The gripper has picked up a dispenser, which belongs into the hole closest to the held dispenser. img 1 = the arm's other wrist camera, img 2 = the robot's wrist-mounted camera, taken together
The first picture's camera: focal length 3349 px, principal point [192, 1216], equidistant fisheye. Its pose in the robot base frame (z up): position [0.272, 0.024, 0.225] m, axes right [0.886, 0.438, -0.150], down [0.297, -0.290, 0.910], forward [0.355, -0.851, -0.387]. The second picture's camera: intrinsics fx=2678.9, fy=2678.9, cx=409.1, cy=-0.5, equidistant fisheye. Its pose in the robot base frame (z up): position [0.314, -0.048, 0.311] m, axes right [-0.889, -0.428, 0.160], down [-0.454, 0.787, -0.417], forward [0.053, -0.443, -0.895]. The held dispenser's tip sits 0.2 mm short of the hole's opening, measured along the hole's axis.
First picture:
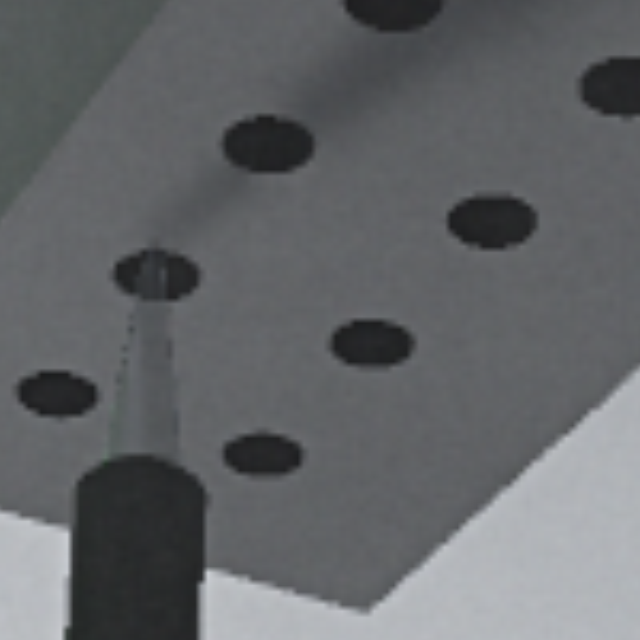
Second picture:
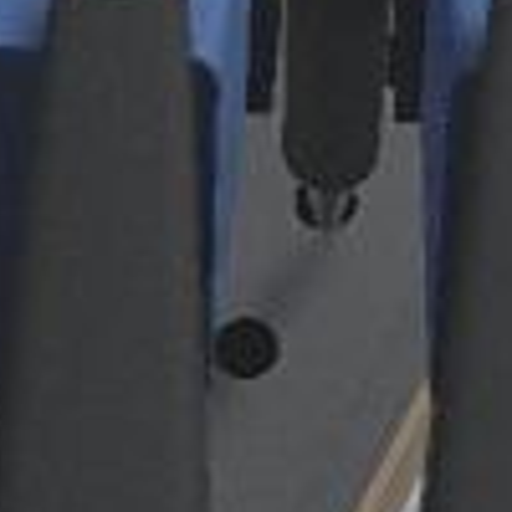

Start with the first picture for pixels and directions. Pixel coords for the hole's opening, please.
[156, 276]

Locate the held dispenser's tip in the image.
[154, 244]

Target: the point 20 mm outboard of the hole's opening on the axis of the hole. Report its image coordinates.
[142, 544]

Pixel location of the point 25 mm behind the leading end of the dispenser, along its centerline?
[135, 588]

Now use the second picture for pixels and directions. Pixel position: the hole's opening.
[325, 201]

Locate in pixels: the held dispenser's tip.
[326, 238]

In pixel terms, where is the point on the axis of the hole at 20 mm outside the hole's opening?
[330, 101]

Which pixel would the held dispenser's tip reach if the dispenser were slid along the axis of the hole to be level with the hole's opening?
[326, 238]

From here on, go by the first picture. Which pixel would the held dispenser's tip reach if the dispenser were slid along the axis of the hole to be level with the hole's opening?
[154, 242]

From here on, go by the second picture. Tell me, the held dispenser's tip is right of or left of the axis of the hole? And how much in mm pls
Right, 0.3 mm

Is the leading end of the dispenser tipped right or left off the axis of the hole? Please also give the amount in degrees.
0.0 deg

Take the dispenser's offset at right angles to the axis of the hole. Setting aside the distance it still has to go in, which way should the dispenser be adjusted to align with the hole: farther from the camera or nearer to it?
Farther
